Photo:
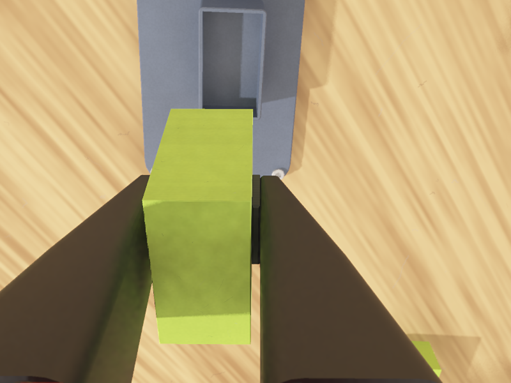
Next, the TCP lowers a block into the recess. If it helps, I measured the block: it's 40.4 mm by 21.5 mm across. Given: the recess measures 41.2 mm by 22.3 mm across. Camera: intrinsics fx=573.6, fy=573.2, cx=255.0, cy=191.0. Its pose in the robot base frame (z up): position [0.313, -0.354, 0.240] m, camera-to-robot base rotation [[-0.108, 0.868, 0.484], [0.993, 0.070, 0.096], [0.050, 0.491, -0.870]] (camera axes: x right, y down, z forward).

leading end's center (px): (214, 174)
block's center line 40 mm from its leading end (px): (202, 266)
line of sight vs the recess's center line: 17°
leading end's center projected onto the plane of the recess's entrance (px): (216, 87)

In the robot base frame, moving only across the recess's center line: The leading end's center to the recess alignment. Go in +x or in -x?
-x

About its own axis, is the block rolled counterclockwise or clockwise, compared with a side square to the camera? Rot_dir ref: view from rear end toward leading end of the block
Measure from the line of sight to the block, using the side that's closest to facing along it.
counterclockwise

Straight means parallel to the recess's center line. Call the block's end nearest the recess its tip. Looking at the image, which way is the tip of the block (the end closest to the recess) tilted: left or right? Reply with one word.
right

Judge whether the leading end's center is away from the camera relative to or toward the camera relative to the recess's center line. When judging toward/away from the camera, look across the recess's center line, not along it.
away

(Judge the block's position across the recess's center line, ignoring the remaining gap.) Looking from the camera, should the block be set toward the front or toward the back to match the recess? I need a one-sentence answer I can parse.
It should be set toward the front.

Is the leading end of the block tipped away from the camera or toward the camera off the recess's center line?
toward

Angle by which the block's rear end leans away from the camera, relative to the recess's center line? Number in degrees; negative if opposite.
3

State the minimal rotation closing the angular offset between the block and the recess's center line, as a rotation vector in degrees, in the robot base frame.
[-3, -3, 0]

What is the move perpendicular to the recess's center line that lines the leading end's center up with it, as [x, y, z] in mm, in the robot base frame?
[-8.8, 5.0, 0.0]

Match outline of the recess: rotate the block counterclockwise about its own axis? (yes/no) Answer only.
no

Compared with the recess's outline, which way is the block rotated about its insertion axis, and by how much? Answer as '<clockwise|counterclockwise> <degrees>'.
counterclockwise 3
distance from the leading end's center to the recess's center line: 10.1 mm
